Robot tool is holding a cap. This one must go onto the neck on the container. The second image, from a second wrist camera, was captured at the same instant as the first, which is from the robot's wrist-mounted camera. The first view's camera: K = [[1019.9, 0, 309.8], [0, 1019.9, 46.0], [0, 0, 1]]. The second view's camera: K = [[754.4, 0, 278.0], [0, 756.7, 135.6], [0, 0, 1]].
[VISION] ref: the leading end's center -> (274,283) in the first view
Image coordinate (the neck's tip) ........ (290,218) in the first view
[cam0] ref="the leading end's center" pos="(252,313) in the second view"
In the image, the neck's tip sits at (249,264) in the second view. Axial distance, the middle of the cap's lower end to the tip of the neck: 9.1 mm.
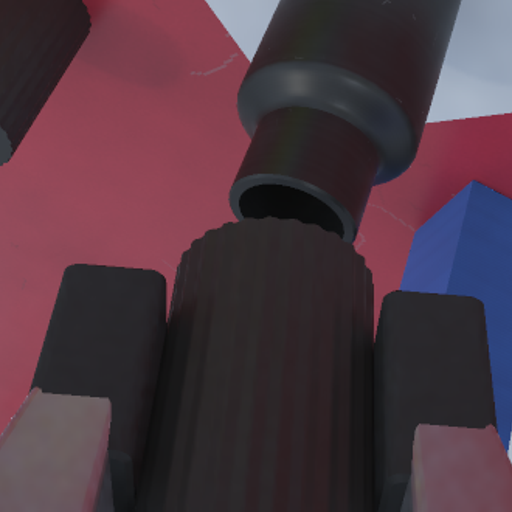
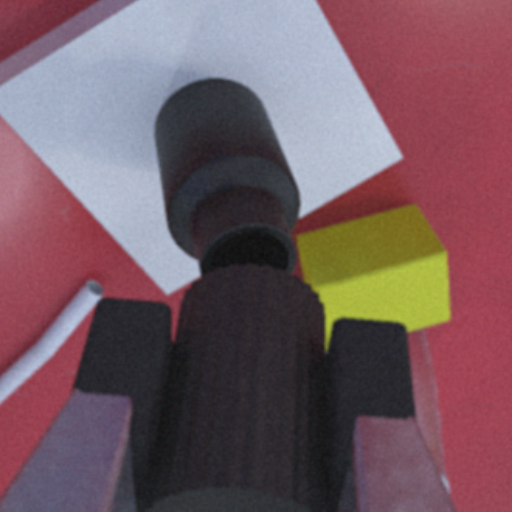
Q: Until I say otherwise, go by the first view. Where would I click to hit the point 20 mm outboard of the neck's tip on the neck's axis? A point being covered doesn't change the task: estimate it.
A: (230,378)

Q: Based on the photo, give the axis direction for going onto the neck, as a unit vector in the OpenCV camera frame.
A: [0.29, -0.70, 0.65]

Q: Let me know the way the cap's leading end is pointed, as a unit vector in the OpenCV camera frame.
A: [0.04, -0.63, 0.78]

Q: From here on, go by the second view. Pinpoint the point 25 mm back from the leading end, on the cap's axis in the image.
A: (238,482)

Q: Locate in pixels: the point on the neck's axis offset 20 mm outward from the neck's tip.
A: (275,361)

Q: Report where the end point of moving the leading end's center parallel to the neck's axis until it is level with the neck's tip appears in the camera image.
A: (242,272)

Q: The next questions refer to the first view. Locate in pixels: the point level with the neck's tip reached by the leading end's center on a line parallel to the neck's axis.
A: (300,214)

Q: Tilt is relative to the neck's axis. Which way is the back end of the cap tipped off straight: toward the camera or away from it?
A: The back end is tipped toward the camera.

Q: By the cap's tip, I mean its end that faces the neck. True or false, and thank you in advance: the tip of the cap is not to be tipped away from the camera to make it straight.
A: True

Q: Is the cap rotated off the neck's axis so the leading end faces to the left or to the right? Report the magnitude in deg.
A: left, 12°

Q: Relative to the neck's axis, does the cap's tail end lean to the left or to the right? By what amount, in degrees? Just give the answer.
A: right, 12°

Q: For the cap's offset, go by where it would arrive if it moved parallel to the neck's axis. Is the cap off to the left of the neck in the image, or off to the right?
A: It's off to the right.

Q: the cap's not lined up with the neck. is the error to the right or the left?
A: to the right

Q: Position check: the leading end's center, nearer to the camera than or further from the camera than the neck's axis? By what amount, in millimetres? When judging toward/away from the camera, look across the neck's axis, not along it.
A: nearer, 1.5 mm

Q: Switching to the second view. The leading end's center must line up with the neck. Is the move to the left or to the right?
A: right

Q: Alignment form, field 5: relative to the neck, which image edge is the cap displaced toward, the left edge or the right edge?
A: Left edge
